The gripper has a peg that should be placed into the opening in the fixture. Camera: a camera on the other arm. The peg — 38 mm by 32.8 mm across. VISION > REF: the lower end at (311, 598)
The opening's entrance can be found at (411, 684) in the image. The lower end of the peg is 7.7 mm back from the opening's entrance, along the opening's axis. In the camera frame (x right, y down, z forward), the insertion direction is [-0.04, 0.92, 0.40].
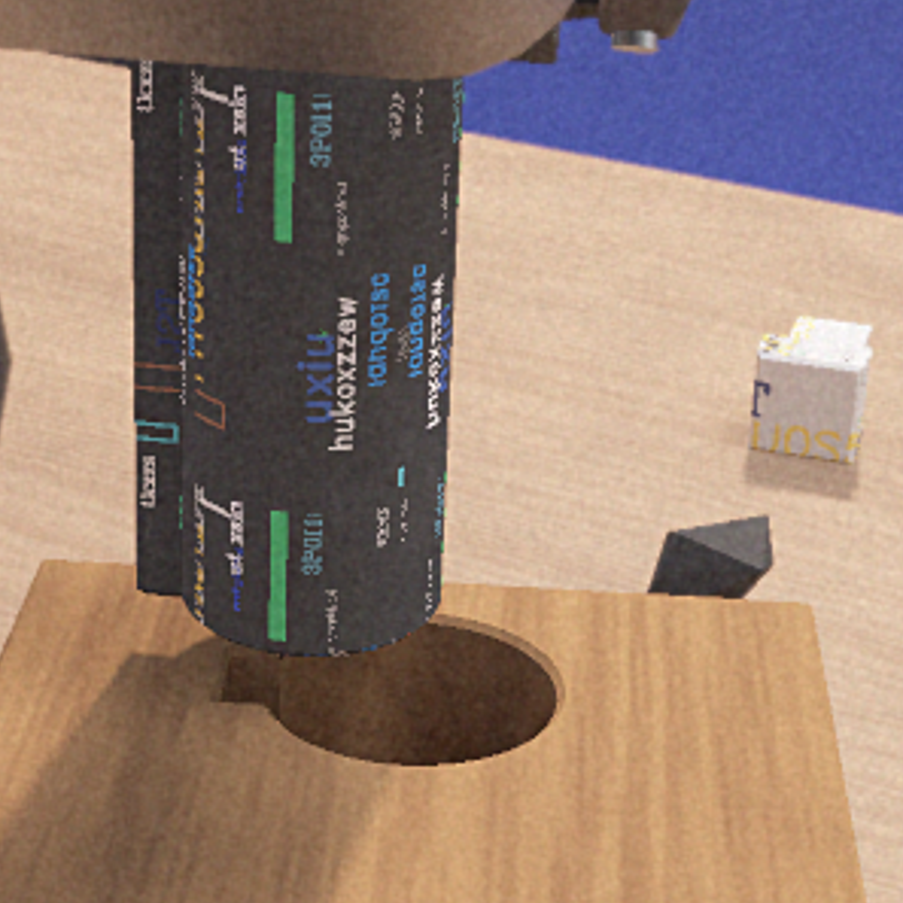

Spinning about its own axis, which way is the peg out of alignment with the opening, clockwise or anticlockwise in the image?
It's out clockwise.
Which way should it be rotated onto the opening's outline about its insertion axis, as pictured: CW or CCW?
CCW
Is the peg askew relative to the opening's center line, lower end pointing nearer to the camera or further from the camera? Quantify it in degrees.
0°
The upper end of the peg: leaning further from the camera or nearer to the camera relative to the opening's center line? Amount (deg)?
0°
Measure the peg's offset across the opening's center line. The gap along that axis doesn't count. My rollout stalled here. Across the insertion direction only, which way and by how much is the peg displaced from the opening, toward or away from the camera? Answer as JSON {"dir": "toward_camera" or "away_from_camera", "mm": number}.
{"dir": "away_from_camera", "mm": 7.5}
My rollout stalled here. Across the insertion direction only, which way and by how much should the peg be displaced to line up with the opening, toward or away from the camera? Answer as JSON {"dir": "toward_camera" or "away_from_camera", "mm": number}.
{"dir": "toward_camera", "mm": 7.5}
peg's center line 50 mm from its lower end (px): (319, 223)
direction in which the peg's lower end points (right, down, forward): [-0.04, 0.92, 0.39]
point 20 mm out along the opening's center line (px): (417, 541)
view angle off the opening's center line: 60°
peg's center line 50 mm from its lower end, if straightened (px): (319, 224)
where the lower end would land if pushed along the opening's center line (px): (310, 652)
